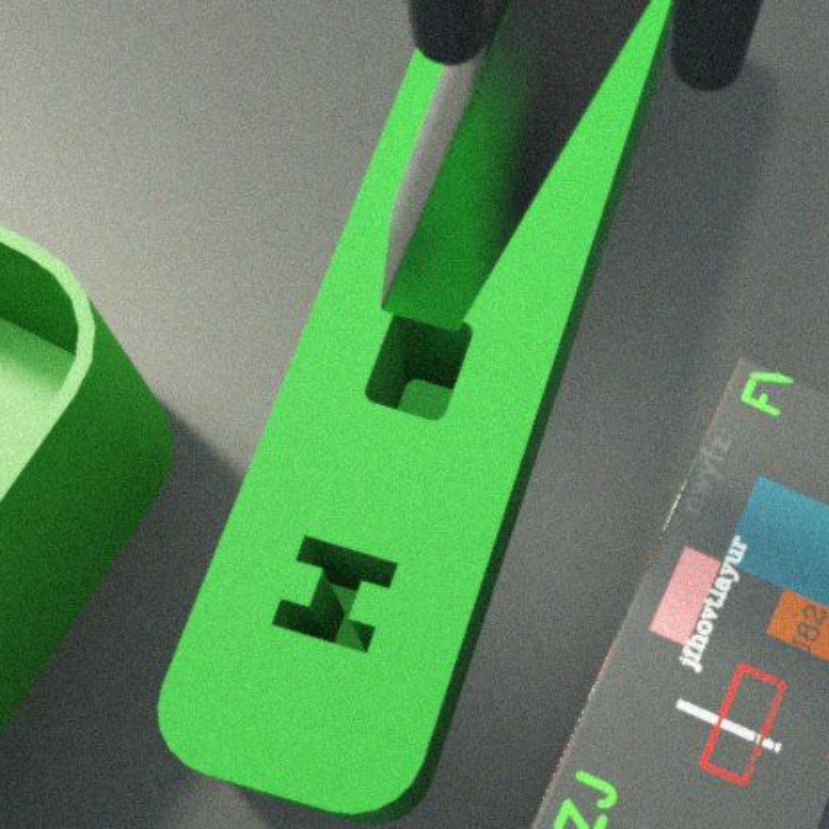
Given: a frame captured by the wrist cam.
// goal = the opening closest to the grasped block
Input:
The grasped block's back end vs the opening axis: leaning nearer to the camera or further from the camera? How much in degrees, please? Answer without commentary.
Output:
6° nearer
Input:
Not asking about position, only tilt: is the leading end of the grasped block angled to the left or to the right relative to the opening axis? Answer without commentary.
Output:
left
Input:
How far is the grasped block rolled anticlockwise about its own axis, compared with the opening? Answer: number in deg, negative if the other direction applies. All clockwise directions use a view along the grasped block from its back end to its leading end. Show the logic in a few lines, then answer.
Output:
Across its leading end, its midline runs from (385, 256) to (463, 279)
Matched to the opening, that would run from (387, 249) to (461, 287)
So it's rolled about 13° anticlockwise
Answer: 13
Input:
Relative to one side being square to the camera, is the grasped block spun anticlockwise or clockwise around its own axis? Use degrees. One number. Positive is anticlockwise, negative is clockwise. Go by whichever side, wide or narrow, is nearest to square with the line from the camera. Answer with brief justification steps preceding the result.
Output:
Across its leading end, its midline runs from (385, 256) to (463, 279)
Square to the camera, that would run from (388, 246) to (460, 289)
So it's rolled about 16° anticlockwise
Answer: 16
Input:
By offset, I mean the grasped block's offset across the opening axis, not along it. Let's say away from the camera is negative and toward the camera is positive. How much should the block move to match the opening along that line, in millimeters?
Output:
-3.7 mm
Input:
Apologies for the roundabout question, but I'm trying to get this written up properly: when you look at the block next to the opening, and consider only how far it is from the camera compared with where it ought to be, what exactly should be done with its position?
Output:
Move it farther from the camera
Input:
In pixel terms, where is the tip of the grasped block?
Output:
(425, 268)
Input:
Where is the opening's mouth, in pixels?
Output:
(419, 361)
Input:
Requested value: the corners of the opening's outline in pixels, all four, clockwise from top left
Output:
(397, 301), (476, 325), (442, 423), (361, 399)
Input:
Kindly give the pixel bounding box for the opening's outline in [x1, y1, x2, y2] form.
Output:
[361, 301, 476, 423]
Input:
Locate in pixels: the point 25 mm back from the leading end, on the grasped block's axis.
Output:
(472, 166)
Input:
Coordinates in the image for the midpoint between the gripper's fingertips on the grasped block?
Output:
(581, 2)
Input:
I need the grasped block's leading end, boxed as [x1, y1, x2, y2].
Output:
[379, 203, 468, 333]
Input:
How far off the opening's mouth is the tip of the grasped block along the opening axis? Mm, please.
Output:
32.5 mm
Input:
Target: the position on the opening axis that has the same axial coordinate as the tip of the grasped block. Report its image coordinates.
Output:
(404, 248)
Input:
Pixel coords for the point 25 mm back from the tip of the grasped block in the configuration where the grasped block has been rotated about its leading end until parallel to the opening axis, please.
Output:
(412, 145)
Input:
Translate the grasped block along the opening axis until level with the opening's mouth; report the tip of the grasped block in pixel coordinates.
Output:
(436, 378)
